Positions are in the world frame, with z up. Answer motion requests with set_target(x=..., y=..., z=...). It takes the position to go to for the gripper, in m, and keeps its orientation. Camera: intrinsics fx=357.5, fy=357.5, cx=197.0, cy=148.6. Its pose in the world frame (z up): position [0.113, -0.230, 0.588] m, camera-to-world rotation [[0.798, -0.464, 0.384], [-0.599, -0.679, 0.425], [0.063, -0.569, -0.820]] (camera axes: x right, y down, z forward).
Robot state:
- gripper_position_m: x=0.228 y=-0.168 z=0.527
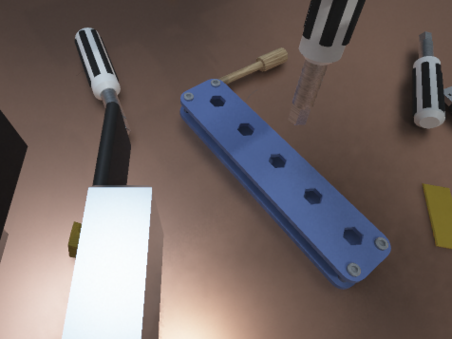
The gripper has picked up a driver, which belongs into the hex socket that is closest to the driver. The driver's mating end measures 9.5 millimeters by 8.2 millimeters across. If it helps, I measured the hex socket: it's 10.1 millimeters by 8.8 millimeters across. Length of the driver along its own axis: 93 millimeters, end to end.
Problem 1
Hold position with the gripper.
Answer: set_target(x=0.228, y=-0.168, z=0.527)
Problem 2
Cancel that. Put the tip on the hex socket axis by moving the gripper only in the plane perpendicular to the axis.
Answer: set_target(x=0.227, y=-0.168, z=0.527)
